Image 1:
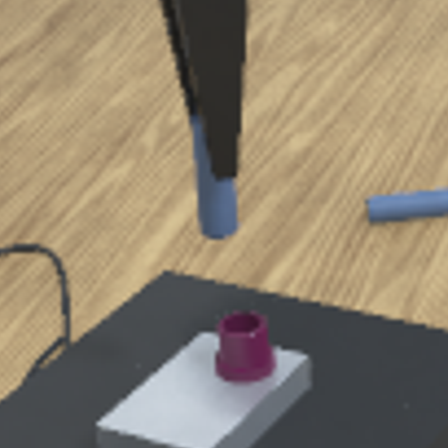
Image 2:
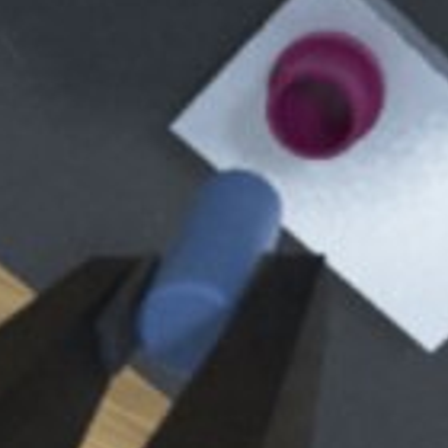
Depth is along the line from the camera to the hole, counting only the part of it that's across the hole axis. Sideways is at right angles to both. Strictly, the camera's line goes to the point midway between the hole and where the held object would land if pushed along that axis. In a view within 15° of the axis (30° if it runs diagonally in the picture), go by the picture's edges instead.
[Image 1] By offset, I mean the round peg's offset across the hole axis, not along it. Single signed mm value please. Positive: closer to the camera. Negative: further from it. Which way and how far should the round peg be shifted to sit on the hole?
5
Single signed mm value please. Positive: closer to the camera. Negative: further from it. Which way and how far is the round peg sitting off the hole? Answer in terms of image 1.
-5
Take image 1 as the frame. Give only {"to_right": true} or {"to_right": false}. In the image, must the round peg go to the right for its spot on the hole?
{"to_right": true}
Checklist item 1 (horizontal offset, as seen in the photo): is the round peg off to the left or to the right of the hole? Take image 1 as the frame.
Left
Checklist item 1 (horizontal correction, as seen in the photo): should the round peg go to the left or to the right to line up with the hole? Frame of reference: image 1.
Right
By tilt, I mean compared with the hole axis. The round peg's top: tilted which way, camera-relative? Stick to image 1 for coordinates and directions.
Toward the camera.
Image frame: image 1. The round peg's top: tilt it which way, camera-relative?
Away from the camera.
